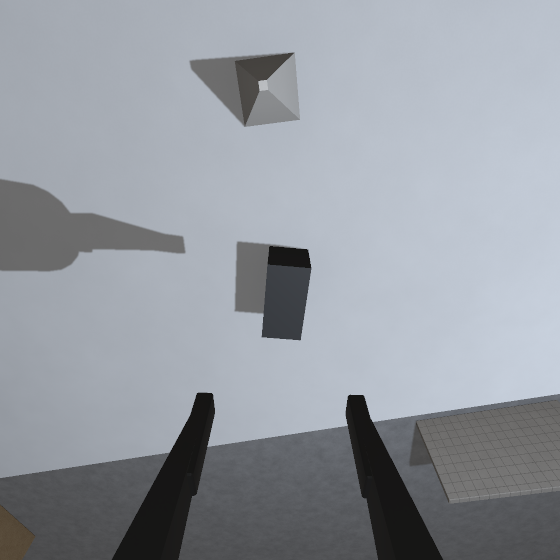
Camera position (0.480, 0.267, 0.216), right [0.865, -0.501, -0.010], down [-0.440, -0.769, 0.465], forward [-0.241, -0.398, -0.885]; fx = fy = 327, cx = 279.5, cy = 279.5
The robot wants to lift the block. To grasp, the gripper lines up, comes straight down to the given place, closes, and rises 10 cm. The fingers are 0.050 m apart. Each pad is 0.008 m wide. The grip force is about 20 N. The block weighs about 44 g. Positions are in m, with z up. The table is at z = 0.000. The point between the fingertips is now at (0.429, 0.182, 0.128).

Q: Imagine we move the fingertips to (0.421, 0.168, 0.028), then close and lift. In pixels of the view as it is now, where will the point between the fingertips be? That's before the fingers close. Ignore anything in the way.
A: (281, 300)

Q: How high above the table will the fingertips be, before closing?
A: 0.028 m

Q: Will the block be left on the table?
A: No

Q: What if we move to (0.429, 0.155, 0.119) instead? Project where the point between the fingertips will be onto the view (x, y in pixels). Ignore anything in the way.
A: (310, 424)

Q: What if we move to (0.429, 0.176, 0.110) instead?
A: (286, 377)
